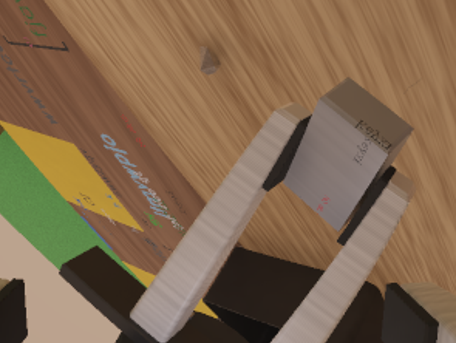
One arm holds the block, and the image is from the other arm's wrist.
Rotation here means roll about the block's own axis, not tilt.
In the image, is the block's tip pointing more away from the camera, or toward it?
Toward
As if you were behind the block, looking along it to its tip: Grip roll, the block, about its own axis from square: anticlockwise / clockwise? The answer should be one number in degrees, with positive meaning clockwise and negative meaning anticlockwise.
-7
